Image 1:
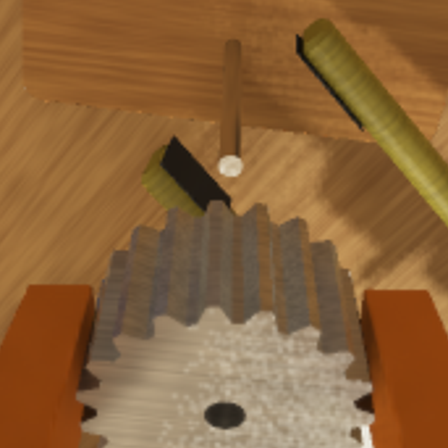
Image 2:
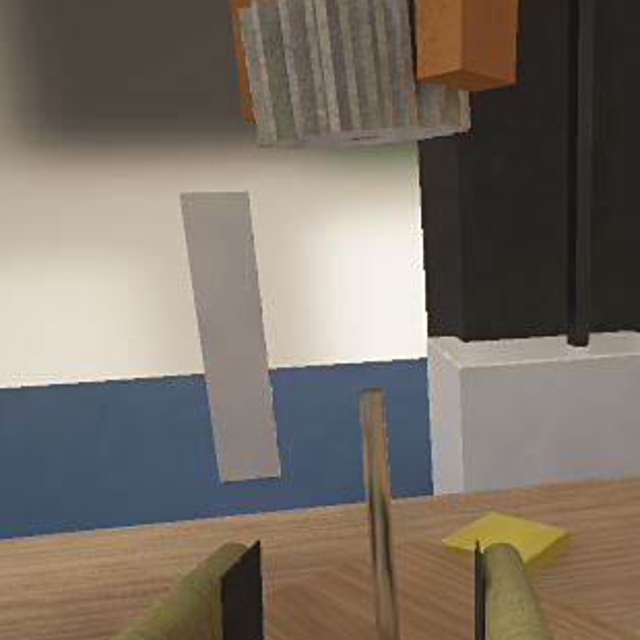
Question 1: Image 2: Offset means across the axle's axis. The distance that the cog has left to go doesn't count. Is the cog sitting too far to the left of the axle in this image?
No
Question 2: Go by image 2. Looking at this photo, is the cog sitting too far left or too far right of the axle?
It's sitting too far right.
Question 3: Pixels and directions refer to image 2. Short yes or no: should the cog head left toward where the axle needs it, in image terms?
Yes
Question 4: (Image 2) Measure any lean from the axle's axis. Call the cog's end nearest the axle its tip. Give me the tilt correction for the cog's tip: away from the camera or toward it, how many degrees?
Toward the camera, 3°
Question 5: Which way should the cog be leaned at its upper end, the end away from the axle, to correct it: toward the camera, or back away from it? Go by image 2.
Back away from it
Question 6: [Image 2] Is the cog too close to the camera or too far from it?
Too far
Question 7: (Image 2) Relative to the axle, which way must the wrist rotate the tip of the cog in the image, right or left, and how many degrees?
Left, 3 degrees
